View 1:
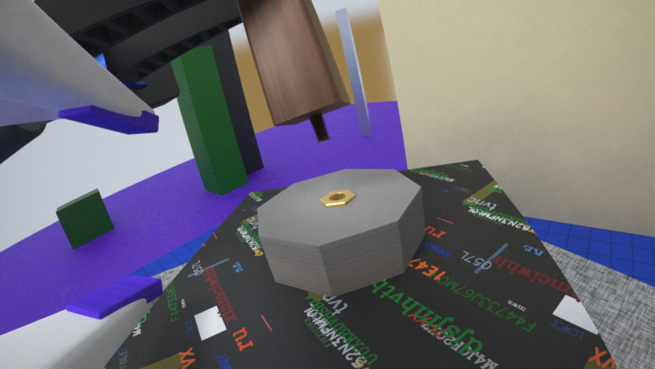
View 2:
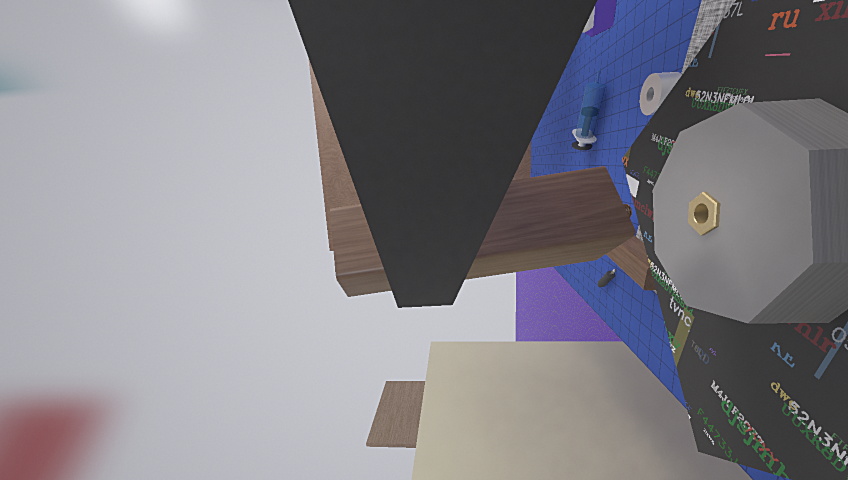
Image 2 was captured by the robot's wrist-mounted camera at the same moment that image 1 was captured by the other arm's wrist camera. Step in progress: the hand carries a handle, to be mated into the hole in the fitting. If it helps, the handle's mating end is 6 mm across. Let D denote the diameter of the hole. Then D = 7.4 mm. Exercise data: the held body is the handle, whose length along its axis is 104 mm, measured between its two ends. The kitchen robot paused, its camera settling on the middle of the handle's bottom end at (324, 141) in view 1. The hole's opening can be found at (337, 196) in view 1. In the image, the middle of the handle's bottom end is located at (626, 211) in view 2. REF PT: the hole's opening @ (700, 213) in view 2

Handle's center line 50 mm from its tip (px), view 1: (284, 26)
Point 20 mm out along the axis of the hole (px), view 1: (327, 151)
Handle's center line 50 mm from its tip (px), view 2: (497, 231)
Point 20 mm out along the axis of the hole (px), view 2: (642, 215)
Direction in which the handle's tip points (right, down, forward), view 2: [0.98, -0.15, 0.13]
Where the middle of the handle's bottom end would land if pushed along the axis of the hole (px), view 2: (698, 209)
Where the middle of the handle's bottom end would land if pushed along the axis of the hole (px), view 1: (337, 198)
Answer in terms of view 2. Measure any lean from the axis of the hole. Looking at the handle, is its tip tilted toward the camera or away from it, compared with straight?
away
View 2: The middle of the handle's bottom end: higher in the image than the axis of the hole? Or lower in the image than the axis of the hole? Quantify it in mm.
Higher, 1.7 mm
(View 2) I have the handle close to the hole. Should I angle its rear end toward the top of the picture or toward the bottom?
Top
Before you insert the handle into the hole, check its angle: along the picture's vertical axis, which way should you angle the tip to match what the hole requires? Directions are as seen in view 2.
Down
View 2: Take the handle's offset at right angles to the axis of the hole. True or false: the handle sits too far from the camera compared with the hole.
True
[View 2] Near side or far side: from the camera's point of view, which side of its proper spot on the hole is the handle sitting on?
Far side
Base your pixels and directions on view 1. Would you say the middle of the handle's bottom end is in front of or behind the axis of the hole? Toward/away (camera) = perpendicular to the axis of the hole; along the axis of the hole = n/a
In front
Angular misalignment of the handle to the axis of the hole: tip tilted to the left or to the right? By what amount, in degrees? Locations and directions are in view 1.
Right, 6 degrees
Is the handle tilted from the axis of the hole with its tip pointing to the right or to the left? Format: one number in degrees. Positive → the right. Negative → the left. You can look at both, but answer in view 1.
+6
